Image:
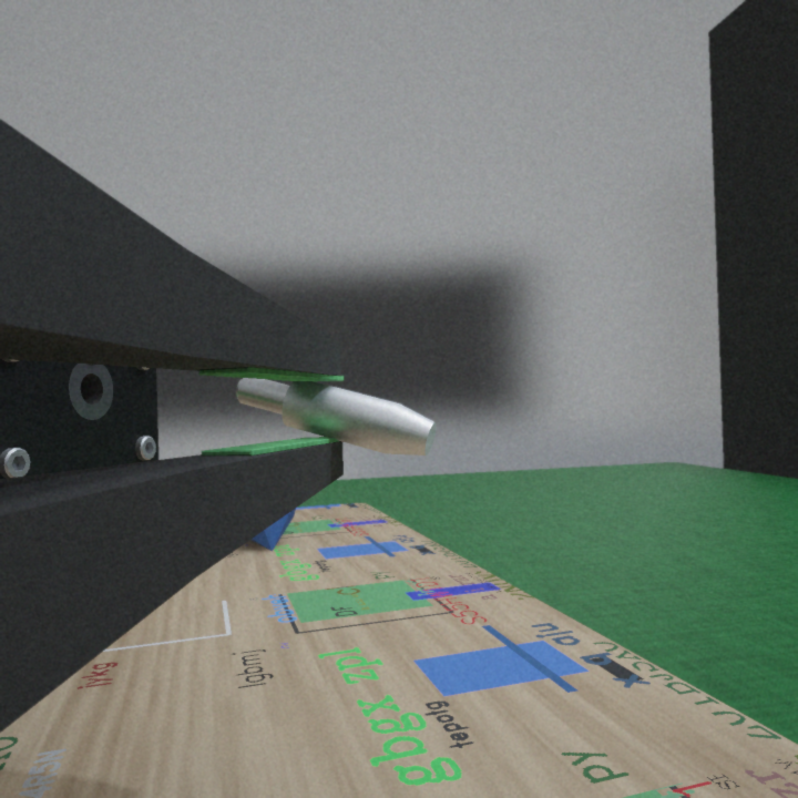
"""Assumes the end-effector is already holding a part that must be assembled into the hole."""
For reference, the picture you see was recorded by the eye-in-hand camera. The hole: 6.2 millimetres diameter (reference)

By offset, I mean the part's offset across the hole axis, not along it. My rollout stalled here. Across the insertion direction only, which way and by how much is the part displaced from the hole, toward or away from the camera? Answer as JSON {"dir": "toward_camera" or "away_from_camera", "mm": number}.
{"dir": "away_from_camera", "mm": 2.2}
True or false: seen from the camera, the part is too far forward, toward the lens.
False
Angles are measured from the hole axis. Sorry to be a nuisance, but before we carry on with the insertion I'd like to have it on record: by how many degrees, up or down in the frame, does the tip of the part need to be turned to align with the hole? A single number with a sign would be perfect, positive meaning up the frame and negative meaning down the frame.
-16°
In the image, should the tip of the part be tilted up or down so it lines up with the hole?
down
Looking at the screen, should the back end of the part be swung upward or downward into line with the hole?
upward
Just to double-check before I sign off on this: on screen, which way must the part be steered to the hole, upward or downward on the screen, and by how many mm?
Upward, 1.0 mm
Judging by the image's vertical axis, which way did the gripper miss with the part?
Down
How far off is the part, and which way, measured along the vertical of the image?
1.0 mm toward the bottom
